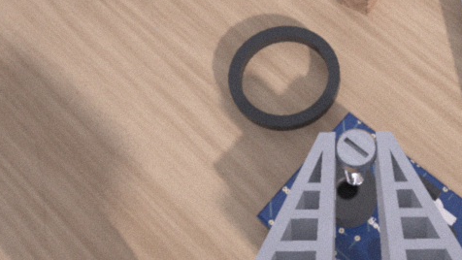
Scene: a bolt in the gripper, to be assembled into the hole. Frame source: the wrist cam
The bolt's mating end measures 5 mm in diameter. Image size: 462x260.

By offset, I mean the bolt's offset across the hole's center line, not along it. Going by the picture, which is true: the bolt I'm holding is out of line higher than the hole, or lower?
lower
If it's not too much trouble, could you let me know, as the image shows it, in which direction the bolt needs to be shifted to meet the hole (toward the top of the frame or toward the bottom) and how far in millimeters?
Toward the top of the frame, 4 mm
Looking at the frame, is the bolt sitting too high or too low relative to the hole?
Too low
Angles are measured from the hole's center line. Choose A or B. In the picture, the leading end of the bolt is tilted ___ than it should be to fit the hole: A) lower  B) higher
A
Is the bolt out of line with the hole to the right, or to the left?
right
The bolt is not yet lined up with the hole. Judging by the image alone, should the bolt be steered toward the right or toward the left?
Toward the left
